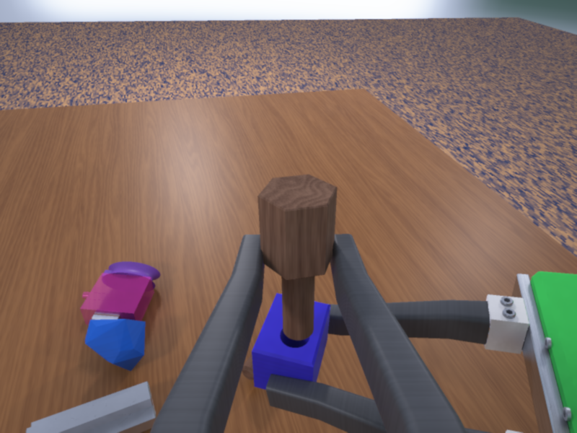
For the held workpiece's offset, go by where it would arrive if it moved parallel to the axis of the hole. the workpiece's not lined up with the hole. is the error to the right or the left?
to the right
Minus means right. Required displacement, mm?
1.5 mm
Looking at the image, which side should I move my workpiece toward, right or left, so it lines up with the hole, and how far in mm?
Left, 1.5 mm
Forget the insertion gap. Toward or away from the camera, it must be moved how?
Away from the camera
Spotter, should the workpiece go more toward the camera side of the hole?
No
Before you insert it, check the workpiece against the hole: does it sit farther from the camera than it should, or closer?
Closer
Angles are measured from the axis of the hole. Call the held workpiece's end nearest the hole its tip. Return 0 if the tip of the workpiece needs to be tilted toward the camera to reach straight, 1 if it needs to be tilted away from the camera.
1
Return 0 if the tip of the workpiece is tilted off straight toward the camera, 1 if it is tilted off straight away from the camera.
0
